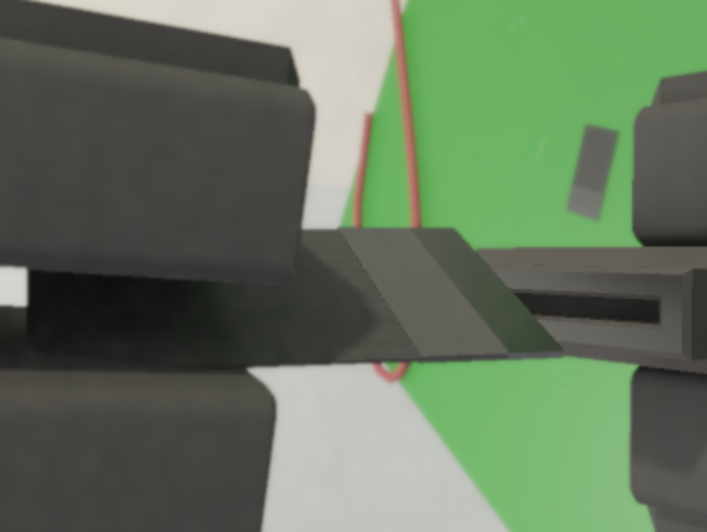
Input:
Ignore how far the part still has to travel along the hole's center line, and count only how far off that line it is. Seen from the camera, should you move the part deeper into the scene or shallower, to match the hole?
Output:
Shallower
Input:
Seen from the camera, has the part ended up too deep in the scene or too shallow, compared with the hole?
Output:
Too deep
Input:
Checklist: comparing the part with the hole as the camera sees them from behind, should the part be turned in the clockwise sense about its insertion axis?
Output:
No
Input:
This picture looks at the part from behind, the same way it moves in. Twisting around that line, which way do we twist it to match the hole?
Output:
Counterclockwise.
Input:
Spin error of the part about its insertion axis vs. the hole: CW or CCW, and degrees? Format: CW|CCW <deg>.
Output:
CW 29.0
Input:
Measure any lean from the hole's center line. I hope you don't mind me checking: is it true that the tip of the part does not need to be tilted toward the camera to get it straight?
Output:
Yes
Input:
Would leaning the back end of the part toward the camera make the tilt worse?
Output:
No
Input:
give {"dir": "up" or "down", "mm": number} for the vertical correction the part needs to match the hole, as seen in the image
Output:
{"dir": "down", "mm": 1.4}
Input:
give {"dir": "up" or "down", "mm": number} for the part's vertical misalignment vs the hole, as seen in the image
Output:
{"dir": "up", "mm": 1.4}
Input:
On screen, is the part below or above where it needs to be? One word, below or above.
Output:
above
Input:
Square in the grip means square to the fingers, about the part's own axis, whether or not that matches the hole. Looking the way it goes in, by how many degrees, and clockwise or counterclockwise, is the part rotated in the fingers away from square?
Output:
It's rotated 21.0° clockwise away from square.
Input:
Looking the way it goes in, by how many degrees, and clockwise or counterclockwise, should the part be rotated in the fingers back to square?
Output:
It should be rotated 21.0° counterclockwise back to square.
